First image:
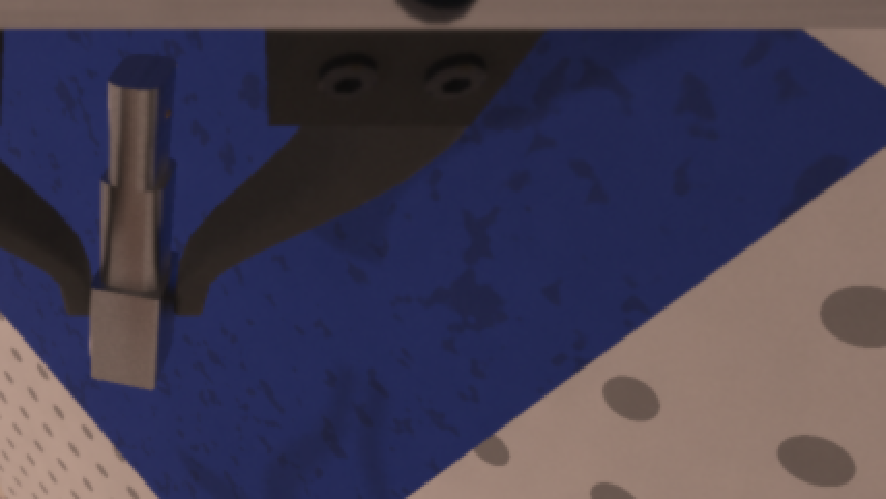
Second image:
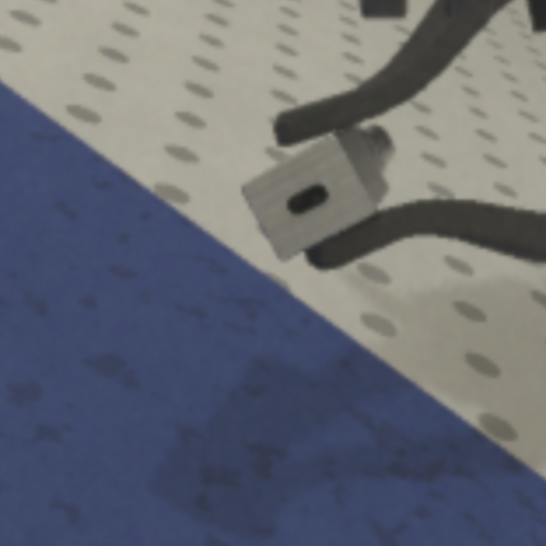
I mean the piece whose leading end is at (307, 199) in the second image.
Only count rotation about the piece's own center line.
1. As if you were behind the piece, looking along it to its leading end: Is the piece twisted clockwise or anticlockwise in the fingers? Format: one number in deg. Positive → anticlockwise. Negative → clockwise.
-15

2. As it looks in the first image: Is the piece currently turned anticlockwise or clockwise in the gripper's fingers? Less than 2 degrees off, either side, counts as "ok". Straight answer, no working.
clockwise

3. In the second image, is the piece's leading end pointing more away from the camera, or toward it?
toward
